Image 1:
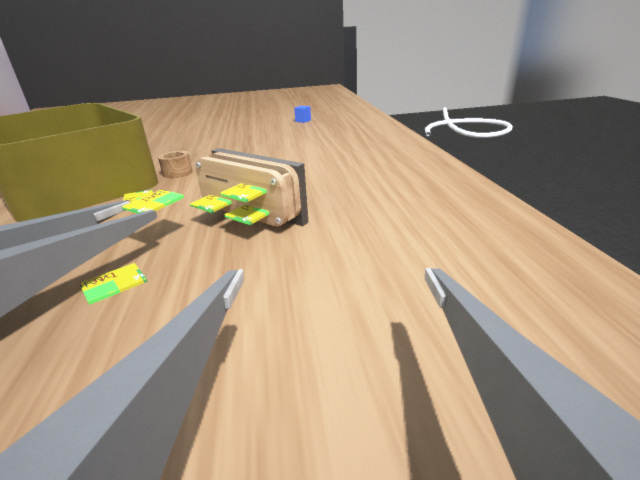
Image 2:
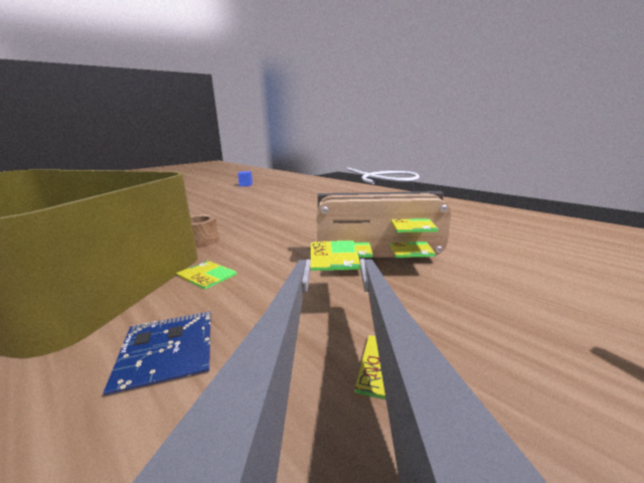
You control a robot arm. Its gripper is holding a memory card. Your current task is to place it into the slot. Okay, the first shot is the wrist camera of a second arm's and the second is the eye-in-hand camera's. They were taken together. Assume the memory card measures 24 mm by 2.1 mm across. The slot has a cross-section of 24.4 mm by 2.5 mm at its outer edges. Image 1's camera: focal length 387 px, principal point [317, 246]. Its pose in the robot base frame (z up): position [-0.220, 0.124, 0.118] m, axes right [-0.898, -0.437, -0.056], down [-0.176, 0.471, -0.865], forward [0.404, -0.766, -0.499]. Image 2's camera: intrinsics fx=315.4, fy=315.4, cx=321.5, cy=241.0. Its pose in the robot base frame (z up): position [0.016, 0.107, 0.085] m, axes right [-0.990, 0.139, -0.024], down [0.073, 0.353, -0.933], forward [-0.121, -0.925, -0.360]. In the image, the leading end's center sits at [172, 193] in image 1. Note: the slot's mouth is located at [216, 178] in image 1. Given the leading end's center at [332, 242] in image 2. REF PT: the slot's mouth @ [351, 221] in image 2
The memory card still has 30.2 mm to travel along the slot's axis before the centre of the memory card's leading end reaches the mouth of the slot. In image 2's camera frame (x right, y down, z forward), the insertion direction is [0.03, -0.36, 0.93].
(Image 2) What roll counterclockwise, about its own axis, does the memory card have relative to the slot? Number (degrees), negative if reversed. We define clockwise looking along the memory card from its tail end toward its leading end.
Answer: 0

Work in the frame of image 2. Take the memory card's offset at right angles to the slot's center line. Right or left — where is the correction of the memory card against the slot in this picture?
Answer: Right

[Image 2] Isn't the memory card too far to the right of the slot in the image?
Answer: No
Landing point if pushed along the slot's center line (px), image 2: [332, 226]

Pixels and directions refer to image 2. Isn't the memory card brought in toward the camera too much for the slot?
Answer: No

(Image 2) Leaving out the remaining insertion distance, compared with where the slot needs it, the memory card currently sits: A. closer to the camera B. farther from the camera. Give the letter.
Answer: B
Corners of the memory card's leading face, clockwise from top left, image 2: [311, 241], [353, 240], [353, 244], [311, 245]
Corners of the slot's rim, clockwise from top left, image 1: [205, 174], [227, 180], [228, 183], [206, 177]
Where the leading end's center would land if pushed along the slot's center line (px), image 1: [206, 180]

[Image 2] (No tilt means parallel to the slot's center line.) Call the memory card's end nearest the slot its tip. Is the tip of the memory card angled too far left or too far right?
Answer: Too far left
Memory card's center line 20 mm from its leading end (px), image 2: [334, 257]
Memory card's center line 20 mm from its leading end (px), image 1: [148, 204]
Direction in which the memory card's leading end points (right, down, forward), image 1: [0.54, -0.46, 0.71]
